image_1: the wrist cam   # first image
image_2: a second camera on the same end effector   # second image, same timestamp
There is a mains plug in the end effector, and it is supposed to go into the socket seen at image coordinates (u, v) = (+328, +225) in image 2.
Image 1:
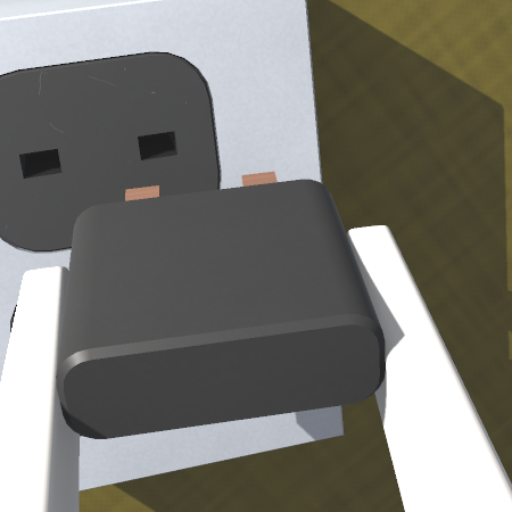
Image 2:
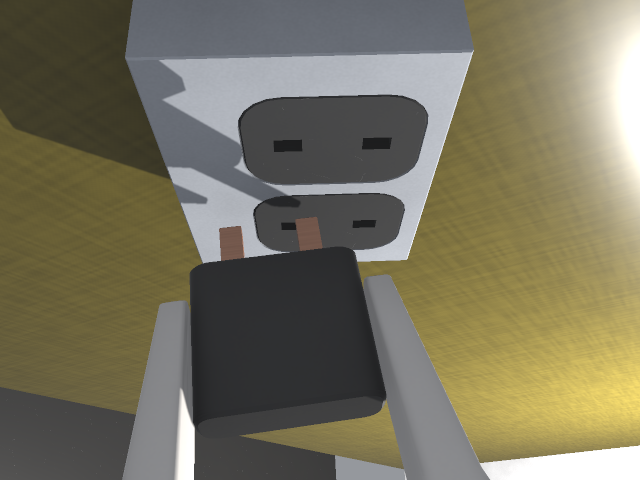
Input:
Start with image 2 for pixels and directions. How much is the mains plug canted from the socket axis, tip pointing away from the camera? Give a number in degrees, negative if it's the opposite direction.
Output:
9
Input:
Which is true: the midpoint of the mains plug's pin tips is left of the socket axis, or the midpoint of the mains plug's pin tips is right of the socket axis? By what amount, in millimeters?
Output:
left, 17.9 mm
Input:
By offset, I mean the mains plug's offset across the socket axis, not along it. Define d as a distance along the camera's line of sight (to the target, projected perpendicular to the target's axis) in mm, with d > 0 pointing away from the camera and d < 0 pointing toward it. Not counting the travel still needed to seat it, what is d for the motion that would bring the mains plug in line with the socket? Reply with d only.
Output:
8.4
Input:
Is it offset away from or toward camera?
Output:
Toward
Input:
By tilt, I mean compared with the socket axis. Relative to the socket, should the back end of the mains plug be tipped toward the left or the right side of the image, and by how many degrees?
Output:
Toward the left side, 6 degrees
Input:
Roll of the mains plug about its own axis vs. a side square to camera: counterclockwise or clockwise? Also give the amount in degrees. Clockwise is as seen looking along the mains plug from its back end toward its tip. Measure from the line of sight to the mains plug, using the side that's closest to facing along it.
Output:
0°
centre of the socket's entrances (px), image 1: (99, 154)
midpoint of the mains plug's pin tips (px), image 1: (201, 188)
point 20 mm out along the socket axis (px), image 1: (105, 187)
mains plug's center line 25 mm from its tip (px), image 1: (209, 257)
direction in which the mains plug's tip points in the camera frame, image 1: [-0.13, -0.45, 0.89]
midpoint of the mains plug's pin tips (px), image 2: (268, 225)
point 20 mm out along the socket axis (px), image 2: (331, 285)
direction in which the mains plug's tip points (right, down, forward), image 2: [-0.14, -0.80, 0.58]
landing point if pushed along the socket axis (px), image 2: (268, 213)
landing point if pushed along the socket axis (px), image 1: (198, 181)
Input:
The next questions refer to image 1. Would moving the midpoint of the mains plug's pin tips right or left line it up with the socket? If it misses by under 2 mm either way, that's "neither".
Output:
left
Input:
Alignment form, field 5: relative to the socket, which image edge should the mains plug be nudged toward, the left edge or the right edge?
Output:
Left edge
